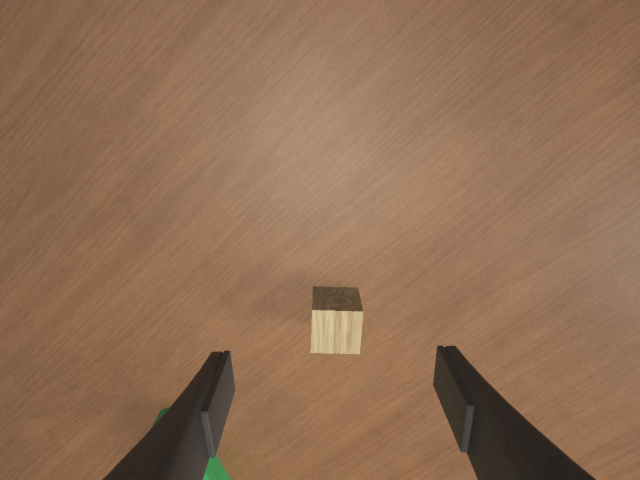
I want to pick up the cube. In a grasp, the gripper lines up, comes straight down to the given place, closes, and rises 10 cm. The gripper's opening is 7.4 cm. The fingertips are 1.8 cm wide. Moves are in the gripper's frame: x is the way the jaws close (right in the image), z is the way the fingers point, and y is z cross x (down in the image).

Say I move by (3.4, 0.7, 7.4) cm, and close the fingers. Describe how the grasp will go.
A finger hits the cube on the way in.
